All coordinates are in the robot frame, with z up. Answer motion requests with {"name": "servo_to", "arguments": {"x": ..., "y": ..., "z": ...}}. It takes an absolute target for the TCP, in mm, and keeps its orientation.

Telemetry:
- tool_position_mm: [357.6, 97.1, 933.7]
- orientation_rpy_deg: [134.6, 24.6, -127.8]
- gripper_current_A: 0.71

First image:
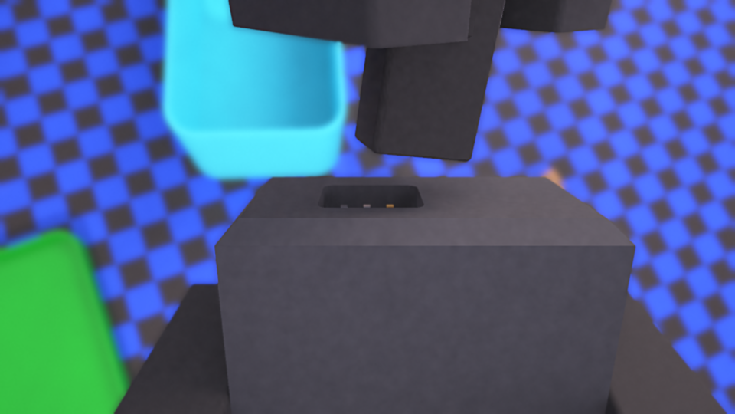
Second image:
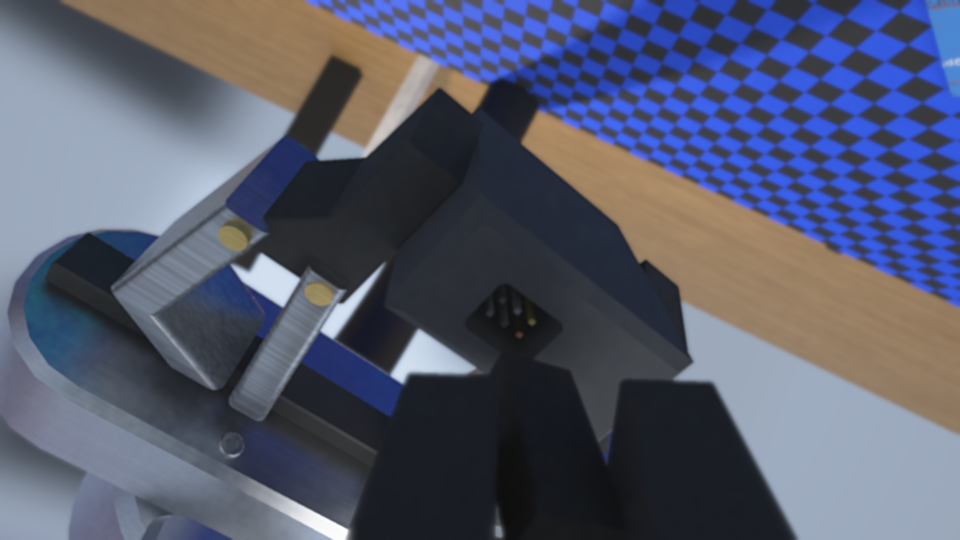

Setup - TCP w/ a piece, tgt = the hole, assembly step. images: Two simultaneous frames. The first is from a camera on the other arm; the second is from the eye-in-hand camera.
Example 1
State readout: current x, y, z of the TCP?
[357.6, 97.1, 933.7]
